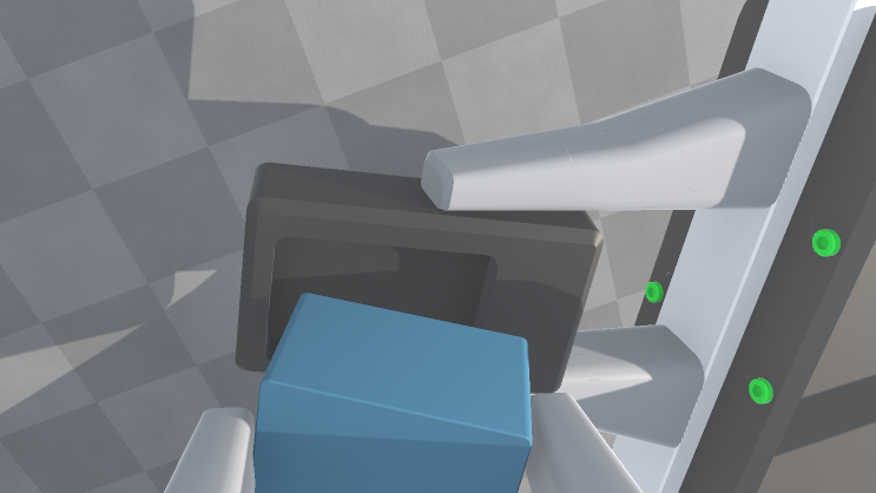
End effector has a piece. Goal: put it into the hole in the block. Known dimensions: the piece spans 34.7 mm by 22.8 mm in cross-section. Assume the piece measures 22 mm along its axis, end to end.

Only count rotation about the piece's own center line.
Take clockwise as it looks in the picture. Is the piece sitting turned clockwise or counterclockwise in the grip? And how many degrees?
9 deg clockwise

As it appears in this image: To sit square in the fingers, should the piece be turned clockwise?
No

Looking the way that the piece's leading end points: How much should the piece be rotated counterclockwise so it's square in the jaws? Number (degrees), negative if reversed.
9

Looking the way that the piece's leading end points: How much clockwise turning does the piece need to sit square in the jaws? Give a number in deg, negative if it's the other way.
-9
